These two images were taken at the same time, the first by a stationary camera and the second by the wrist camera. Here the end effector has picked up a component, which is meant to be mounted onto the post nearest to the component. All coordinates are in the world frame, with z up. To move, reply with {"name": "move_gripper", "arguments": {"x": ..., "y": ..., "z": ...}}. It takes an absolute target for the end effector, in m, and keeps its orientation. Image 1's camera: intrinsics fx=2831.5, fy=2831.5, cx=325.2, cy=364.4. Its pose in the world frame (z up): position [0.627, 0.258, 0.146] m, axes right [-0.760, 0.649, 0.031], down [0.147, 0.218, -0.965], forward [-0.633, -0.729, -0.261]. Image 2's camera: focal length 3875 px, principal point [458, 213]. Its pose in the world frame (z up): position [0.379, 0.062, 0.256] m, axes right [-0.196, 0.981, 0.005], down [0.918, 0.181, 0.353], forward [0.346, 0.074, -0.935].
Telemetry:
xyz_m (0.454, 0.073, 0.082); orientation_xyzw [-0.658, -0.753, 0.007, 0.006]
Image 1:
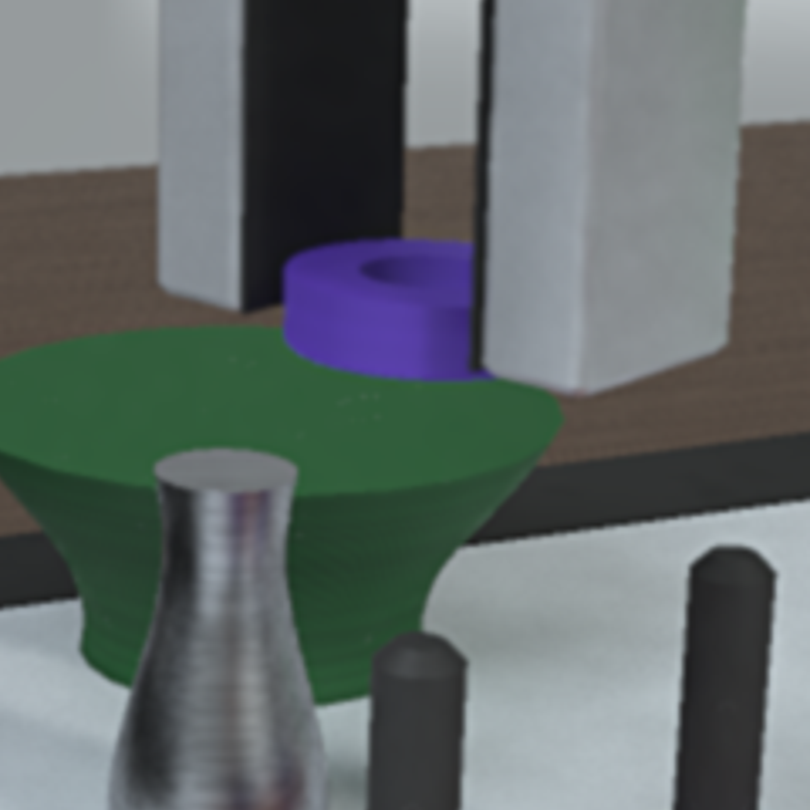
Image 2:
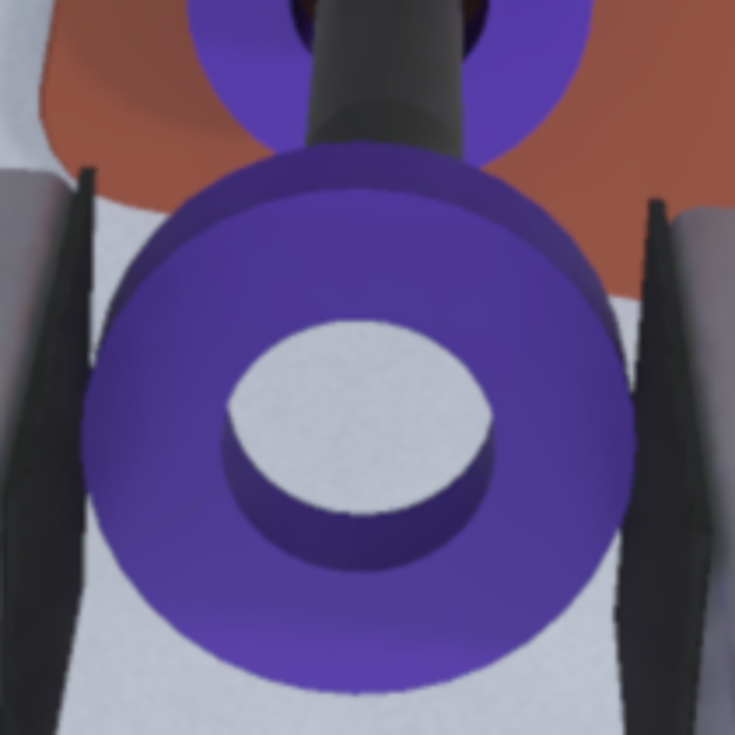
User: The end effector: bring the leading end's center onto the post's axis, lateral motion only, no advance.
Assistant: {"name": "move_gripper", "arguments": {"x": 0.454, "y": 0.074, "z": 0.082}}
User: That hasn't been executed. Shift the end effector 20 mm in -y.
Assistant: {"name": "move_gripper", "arguments": {"x": 0.454, "y": 0.053, "z": 0.082}}
